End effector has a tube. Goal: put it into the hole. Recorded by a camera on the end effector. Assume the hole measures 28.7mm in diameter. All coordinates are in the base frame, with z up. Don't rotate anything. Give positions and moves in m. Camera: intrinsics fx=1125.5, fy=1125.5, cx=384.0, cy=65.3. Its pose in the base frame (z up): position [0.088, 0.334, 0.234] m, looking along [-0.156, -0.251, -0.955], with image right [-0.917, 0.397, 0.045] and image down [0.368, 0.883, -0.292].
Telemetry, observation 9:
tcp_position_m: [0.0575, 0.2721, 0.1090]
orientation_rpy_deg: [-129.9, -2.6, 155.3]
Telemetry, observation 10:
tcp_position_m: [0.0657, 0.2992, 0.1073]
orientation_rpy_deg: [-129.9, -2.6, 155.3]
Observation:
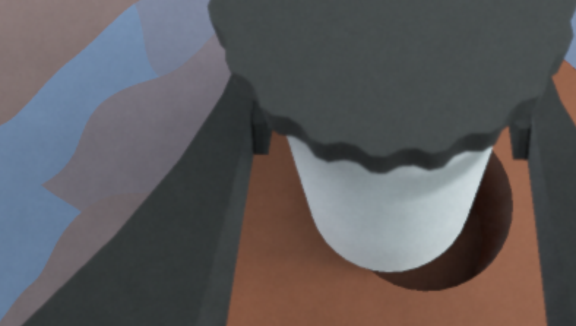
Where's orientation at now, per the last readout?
[-129.9, -2.6, 155.3]
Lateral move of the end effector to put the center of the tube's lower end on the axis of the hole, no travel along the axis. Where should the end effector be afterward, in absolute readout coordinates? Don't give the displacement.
[0.0606, 0.3028, 0.1073]
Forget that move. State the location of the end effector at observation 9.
[0.0575, 0.2721, 0.1090]
